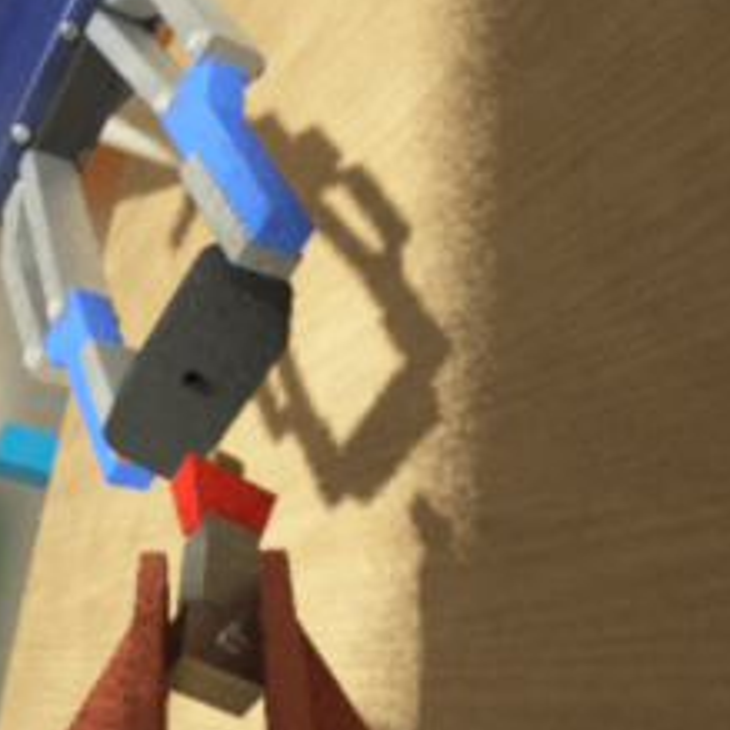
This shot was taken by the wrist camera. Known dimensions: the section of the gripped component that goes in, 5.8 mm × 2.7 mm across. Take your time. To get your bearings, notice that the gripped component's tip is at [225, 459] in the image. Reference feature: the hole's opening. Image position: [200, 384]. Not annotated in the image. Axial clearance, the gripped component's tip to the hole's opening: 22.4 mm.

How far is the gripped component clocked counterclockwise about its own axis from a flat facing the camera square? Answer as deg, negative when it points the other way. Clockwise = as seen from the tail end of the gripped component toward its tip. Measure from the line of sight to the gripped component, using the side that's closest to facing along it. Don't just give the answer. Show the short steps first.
Across its tip, its midline runs from [210, 452] to [240, 466]
Square to the camera, that would run from [208, 458] to [242, 460]
So it's rolled about 28° clockwise
Final answer: -28

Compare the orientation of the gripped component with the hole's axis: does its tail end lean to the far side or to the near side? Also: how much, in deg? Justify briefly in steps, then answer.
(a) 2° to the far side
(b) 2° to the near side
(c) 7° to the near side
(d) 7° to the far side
If it were straight, the gripped component would be seen about 35° from end-on
It's seen about 33° from end-on
Its tail end leans 35 - 33 = 2° to the near side, so its tip points to the far side
Final answer: b

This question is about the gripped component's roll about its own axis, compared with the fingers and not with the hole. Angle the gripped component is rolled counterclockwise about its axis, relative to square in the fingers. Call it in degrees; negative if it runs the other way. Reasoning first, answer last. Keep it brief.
Across its tip, its midline runs from [210, 452] to [240, 466]
Square in the fingers, that would run from [208, 459] to [242, 459]
So it's rolled about 31° clockwise
Final answer: -31

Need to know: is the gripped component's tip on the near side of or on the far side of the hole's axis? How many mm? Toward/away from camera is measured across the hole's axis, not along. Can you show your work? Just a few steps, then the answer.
Tip at [225, 459], hole at [200, 384]
Gap along the axis ≈ 22.4 mm
Pushed straight in, it lands at [239, 386]
Its miss has a component of 6.7 px to the near side
Scale that way ≈ 4.98 px/mm
Offset = 6.7 / 4.98 = 1.3 mm
Final answer: Near side, 1.3 mm
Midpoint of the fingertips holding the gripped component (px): [214, 576]
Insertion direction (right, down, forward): [0.15, -0.47, 0.87]
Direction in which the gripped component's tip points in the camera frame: [0.07, -0.46, 0.89]
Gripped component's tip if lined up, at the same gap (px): [182, 457]
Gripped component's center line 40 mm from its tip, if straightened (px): [190, 648]
